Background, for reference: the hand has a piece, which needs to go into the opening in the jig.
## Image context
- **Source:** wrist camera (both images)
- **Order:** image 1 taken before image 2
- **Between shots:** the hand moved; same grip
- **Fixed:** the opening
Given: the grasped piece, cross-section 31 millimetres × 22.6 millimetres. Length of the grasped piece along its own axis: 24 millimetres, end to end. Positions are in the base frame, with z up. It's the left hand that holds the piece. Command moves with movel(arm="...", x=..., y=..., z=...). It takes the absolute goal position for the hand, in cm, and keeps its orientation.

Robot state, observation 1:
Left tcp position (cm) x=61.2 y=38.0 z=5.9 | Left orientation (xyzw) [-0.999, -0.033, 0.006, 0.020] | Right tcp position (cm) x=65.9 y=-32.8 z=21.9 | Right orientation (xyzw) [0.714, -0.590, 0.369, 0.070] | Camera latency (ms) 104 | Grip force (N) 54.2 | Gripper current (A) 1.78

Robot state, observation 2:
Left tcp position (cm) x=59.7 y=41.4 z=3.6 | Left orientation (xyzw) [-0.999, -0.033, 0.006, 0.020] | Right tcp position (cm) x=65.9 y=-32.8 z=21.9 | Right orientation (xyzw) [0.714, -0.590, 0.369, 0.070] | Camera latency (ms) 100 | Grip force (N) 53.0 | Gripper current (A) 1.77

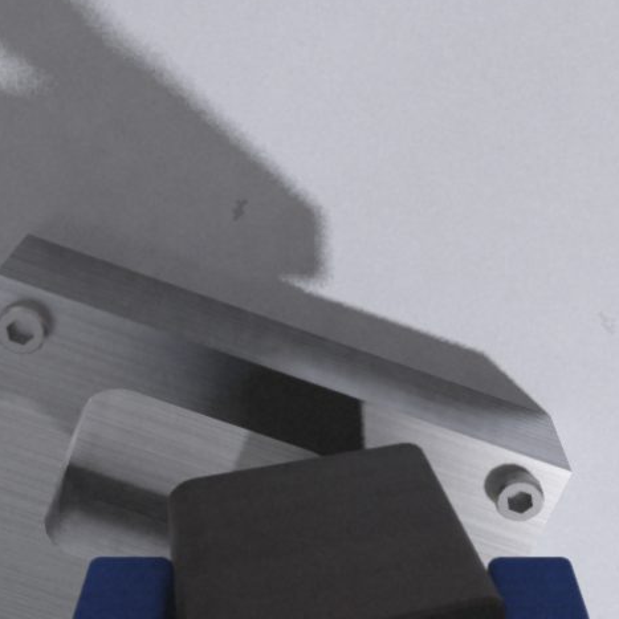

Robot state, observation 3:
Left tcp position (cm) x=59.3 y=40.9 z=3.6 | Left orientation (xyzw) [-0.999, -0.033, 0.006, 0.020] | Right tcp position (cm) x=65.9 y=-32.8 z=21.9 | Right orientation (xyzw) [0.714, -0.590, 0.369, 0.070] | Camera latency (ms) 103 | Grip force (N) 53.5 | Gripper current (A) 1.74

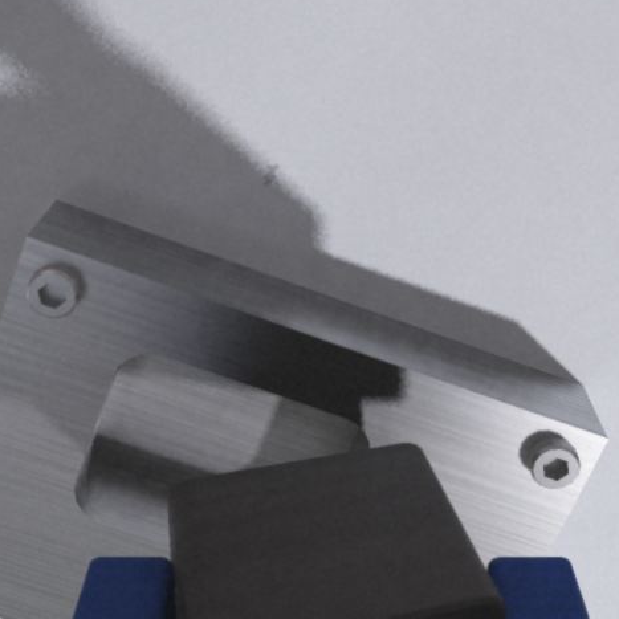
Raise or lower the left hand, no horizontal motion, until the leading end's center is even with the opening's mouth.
movel(arm="left", x=59.3, y=40.9, z=2.3)

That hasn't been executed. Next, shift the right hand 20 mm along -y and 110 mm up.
movel(arm="right", x=65.9, y=-34.8, z=32.9)

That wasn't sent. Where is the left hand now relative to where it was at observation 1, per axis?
x=-1.9 y=2.9 z=-2.3

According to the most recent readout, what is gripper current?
1.74 A
